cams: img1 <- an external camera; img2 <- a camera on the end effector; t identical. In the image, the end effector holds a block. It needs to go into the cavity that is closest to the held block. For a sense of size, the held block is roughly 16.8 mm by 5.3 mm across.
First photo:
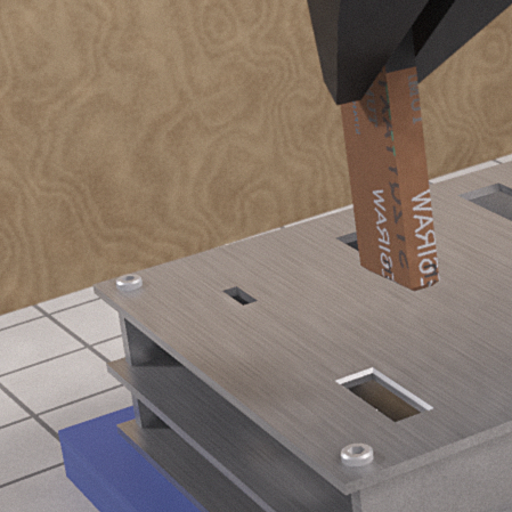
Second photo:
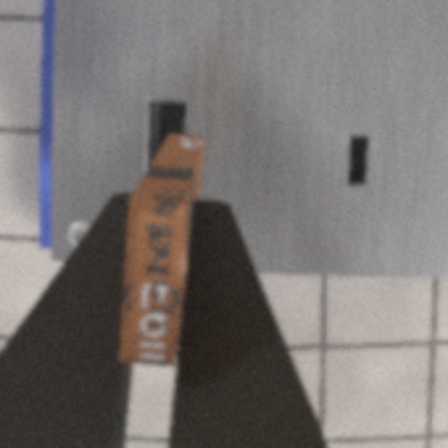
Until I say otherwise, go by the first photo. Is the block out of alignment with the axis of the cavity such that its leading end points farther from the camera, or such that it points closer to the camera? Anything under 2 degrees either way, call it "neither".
closer
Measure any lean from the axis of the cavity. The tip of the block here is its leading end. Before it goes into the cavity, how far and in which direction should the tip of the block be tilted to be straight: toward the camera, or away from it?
5° away from the camera
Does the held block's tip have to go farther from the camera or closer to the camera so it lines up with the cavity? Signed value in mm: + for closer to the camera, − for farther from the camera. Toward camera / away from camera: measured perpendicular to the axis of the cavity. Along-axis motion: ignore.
+1.6
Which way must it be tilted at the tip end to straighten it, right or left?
left
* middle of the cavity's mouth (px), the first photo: (383,394)
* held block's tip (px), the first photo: (399,278)
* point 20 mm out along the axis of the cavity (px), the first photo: (373,284)
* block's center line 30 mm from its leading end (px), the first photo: (378,97)
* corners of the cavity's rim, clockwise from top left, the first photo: (339,380), (372,369), (429,407), (395,420)
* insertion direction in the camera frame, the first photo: [0.08, 0.91, 0.42]
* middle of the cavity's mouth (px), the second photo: (166,153)
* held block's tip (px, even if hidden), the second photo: (183,188)
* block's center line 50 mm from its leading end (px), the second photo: (157,266)
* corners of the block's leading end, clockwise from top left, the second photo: (176,139), (198,141), (191,237), (169,235)
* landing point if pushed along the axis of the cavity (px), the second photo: (192,159)
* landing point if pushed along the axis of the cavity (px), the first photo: (409,387)
